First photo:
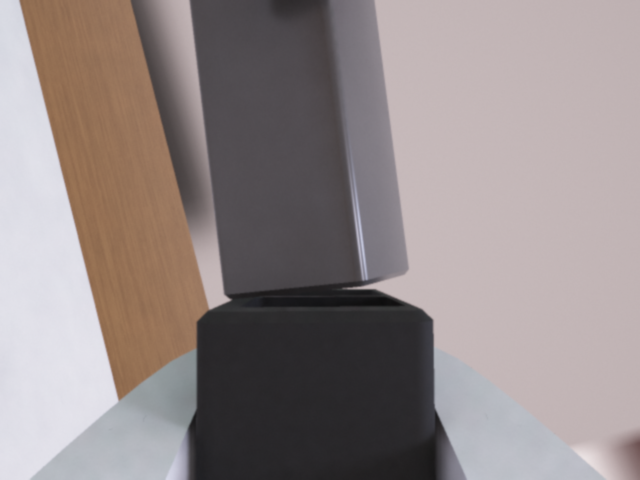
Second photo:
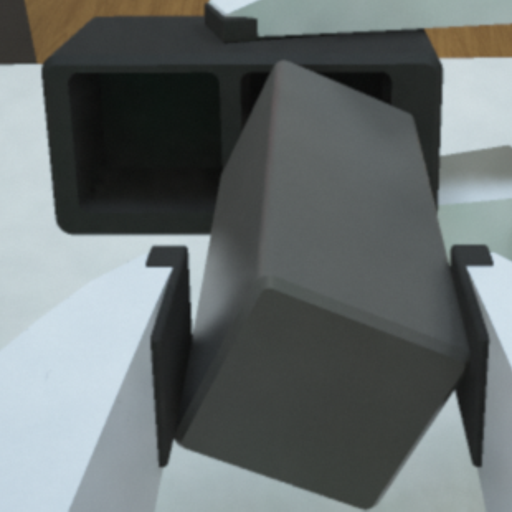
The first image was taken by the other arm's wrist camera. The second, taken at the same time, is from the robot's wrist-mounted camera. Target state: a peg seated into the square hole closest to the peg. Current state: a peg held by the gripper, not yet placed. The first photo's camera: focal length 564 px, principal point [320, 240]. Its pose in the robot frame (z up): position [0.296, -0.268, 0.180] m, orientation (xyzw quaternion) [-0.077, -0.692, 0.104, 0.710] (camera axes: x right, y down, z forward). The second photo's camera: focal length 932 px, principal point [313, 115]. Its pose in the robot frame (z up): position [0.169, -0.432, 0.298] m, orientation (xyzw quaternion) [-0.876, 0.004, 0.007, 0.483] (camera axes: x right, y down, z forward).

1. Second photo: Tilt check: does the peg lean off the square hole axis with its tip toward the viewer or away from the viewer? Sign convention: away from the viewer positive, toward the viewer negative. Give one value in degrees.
-7

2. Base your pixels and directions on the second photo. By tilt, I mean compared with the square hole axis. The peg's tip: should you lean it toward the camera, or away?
away

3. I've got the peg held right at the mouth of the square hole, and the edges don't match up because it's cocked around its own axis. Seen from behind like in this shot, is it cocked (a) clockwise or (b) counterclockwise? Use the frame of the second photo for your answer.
a

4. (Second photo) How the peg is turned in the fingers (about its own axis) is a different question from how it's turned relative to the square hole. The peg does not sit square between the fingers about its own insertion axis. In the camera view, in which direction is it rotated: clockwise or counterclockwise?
Clockwise

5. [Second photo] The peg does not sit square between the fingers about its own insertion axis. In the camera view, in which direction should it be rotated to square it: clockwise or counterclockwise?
Counterclockwise

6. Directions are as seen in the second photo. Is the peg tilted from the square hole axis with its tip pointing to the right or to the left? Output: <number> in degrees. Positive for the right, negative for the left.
-1
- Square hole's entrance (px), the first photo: [321, 301]
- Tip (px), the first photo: [322, 286]
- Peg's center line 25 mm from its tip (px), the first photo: [308, 177]
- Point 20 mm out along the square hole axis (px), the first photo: [321, 213]
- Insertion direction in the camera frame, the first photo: [0.01, 1.00, -0.04]
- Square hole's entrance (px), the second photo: [316, 143]
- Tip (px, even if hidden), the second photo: [316, 148]
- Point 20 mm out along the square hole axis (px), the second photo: [316, 176]
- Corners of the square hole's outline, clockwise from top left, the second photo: [239, 72], [392, 71], [389, 212], [243, 212]
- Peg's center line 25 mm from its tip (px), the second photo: [317, 205]
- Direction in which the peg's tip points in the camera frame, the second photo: [0.00, -0.41, 0.91]
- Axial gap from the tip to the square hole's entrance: 3.4 mm
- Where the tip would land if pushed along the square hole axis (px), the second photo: [316, 143]
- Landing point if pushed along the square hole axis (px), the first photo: [322, 301]
